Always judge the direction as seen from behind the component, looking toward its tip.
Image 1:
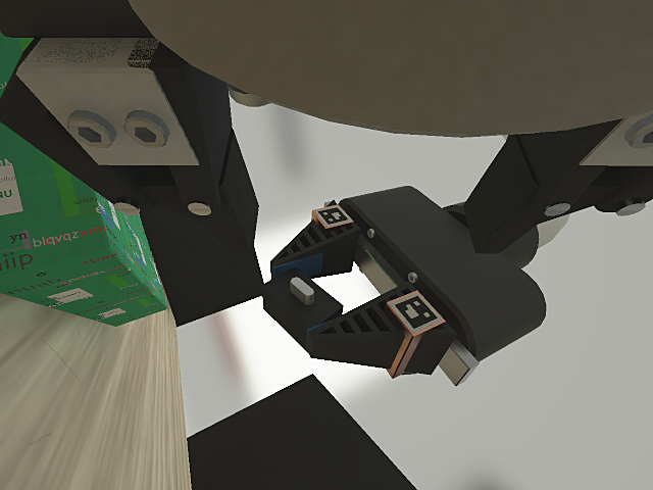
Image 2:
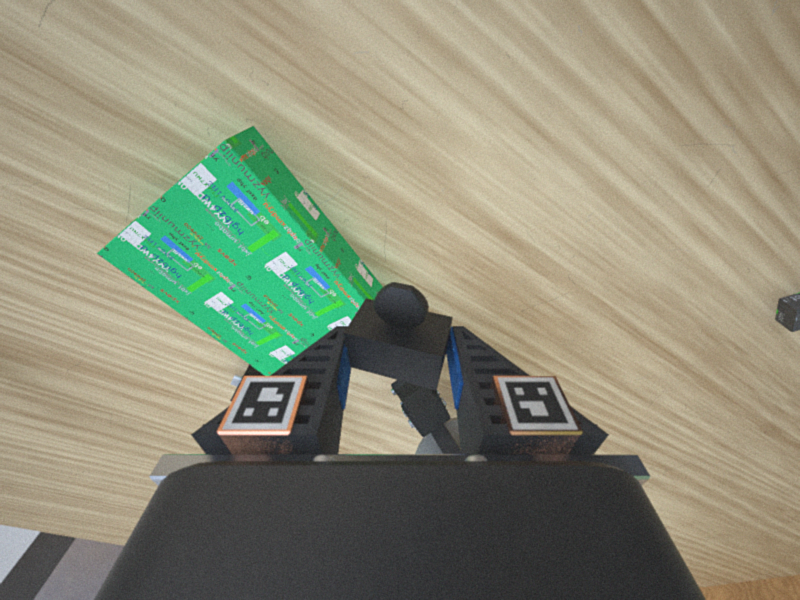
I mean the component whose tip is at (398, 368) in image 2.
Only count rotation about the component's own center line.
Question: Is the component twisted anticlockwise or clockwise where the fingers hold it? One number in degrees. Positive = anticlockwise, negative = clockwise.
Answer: -17
